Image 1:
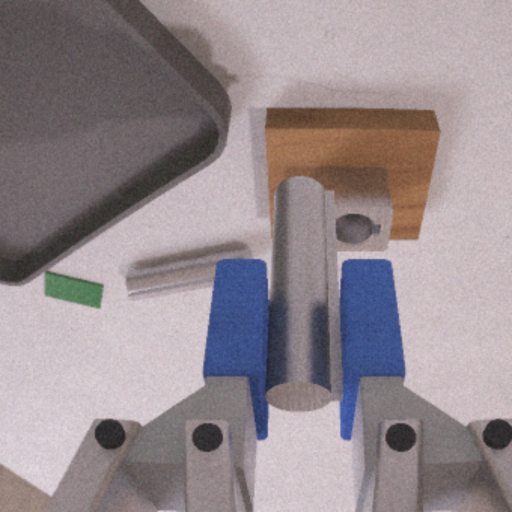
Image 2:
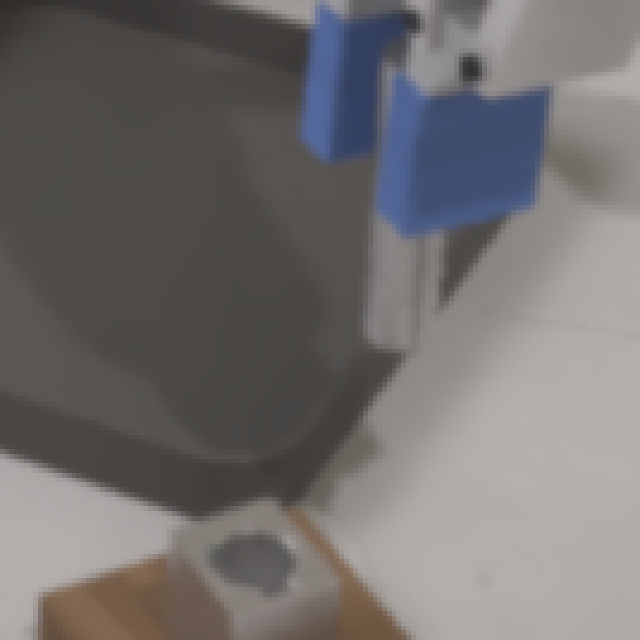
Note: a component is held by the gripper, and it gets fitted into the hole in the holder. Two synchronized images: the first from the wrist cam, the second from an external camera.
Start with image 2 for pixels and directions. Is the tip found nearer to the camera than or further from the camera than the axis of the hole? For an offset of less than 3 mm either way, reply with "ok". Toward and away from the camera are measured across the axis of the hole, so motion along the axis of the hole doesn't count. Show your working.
Image 2: tip at (399, 329), hole at (254, 557)
Image 1: tip at (299, 195), hole at (352, 230)
Let g be the gap along the axis, d the offset away from image 2's camera, and s the offset to the right in image 2
s ≈ 21.2 mm
In image 2 it looks 37.5 mm out along the axis: 0.76 g + 0.64 d - 0.02 s = 37.5
In image 1 it looks -9.3 mm out along the axis: 0.73 g - 0.43 d - 0.53 s = -9.3
Solving: g = 22.1 mm, d = 33.0 mm
Answer: further
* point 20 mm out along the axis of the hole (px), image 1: (356, 281)
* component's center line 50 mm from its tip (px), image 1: (298, 383)
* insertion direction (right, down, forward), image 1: [0.00, -0.78, 0.63]
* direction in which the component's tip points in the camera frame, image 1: [0.00, -0.78, 0.63]
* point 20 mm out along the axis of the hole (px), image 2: (259, 456)
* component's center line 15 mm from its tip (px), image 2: (405, 254)
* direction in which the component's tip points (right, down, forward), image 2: [-0.05, 0.90, 0.43]
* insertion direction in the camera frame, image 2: [-0.05, 0.90, 0.43]
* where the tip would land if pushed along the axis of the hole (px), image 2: (391, 437)
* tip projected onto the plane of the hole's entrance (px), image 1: (300, 138)
